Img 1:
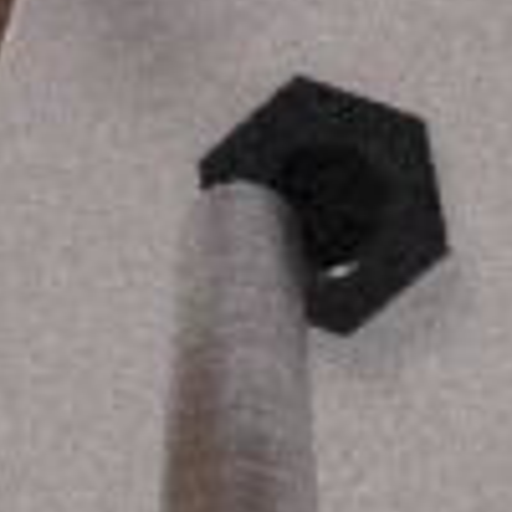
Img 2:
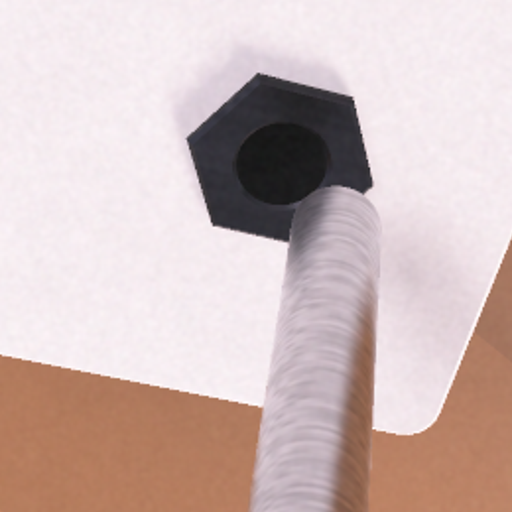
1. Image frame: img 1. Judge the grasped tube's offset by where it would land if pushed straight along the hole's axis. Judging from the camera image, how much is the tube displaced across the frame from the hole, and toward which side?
3.4 mm toward the left
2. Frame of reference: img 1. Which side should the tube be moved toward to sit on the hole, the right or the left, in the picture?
right
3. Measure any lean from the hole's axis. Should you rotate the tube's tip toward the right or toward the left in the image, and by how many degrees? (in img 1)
Toward the right, 8°
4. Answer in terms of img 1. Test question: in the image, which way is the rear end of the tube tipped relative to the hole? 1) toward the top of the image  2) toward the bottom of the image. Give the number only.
2
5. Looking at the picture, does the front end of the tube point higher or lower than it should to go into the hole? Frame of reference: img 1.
higher
